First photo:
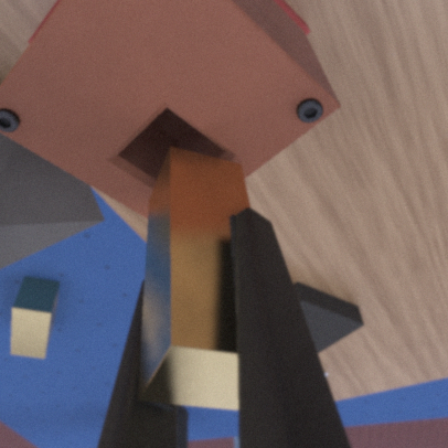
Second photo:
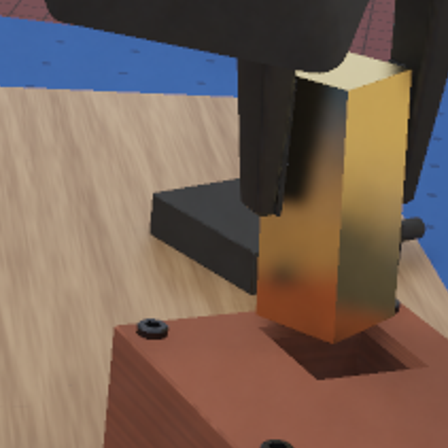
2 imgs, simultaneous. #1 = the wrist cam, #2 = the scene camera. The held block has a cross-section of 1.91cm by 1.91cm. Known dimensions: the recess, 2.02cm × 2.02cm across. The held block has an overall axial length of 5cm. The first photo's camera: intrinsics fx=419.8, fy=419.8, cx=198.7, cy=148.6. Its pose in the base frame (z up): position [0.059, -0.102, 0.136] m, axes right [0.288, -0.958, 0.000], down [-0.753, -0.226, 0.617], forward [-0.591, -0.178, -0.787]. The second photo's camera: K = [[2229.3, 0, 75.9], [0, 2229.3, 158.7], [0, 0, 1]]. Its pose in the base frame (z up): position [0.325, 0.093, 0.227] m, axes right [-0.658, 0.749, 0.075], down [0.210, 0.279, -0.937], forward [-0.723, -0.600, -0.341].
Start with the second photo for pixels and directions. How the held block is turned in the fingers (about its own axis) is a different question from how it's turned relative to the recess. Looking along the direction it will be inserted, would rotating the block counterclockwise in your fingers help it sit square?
No

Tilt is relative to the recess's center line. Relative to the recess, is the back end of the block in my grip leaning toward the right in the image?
No

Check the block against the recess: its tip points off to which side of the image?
Right

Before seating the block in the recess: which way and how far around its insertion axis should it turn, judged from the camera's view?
clockwise 23°

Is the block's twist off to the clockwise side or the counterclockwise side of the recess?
counterclockwise

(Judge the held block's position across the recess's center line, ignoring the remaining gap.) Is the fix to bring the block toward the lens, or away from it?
Toward the lens, 7.6 mm.

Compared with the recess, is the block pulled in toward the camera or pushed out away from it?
Pushed out

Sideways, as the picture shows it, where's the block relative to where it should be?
Too far left

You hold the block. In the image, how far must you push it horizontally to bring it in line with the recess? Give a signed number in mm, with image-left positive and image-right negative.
-4.0 mm
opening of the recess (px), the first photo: (171, 157)
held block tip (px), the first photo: (193, 182)
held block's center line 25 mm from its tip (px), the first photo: (199, 259)
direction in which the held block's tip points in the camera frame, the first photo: [-0.06, -0.60, 0.80]
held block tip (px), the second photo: (325, 315)
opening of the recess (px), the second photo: (342, 346)
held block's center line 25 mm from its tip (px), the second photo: (332, 194)
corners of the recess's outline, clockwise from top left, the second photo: (271, 330), (362, 320), (415, 363), (321, 375)
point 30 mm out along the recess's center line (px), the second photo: (361, 200)
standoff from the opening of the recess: 2.7 mm
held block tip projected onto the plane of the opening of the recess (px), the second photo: (323, 328)
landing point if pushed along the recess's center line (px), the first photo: (194, 175)
